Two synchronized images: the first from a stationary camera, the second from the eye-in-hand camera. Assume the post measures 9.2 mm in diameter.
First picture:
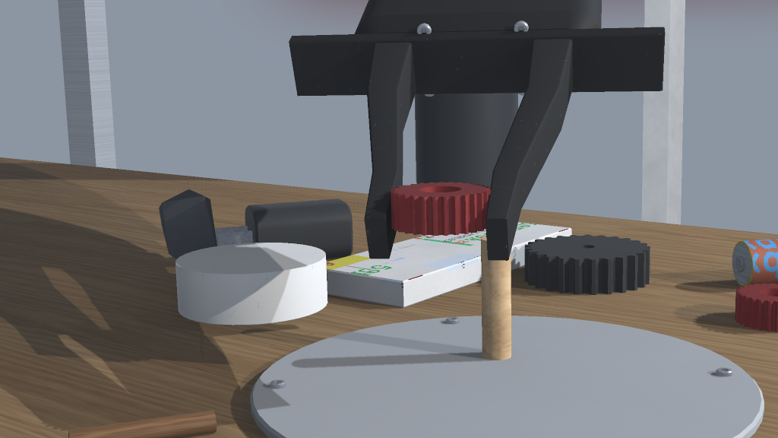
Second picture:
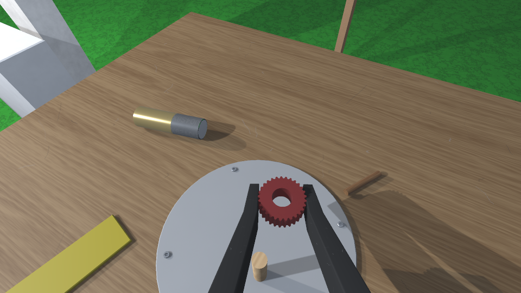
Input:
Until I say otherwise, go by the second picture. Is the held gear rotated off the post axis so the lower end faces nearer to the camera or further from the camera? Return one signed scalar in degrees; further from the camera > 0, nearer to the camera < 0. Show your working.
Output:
Lower end at (281, 205)
10 mm back along its center line: (282, 197)
If it were straight, that would be at (282, 197)
The difference has a component of 0.0 px further from the camera
At about 1.57 px/mm, that's 0.0 / 1.57 = 0.0 mm
Its top leans asin(0.0 / 10) = 0° that way
=> 0

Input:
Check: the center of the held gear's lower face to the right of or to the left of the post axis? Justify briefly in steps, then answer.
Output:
Lower end at (281, 205), post at (259, 260)
Gap along the axis ≈ 9.2 mm
Pushed straight on, it lands at (280, 211)
Its miss has a component of 18.0 px to the right
Scale that way ≈ 1.66 px/mm
Offset = 18.0 / 1.66 = 10.8 mm
=> right

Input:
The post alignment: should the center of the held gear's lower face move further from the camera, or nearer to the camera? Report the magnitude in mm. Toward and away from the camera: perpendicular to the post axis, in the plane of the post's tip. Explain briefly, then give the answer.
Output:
The second picture: lower end at (281, 205), post at (259, 260)
The first picture: lower end at (441, 226), post at (495, 238)
Let g be the gap along the axis, d the offset away from the second picture's camera, and s the offset to the right in the second picture
s ≈ 10.9 mm
In the second picture it looks 29.7 mm out along the axis: 0.24 g + 0.96 d - 0.14 s = 29.7
In the first picture it looks 3.5 mm out along the axis: 0.98 g - 0.19 d + 0.03 s = 3.5
Solving: g = 9.1 mm, d = 30.3 mm
=> 30.3 mm nearer

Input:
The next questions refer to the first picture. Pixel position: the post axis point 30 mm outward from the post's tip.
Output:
(494, 140)

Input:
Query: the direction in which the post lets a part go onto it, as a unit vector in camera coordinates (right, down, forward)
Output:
[0.03, 0.98, 0.18]

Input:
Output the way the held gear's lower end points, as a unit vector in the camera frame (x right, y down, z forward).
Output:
[0.03, 0.98, 0.18]

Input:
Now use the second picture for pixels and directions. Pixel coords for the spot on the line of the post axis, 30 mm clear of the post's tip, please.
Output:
(258, 243)

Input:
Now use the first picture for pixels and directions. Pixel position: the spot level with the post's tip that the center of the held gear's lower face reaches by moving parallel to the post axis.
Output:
(441, 258)
